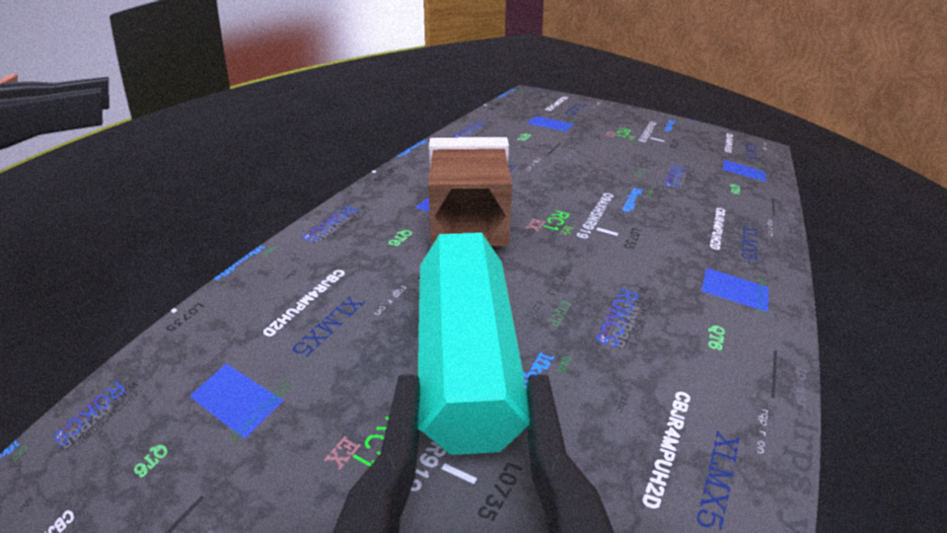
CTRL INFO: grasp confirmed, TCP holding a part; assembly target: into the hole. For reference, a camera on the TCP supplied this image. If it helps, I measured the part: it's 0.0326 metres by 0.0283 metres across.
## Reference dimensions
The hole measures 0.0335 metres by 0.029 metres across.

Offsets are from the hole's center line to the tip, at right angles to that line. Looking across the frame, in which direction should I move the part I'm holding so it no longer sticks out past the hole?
To the right.
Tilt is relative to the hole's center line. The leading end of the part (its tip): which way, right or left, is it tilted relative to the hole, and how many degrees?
Left, 3°
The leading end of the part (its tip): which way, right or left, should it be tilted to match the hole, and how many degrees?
Right, 3°
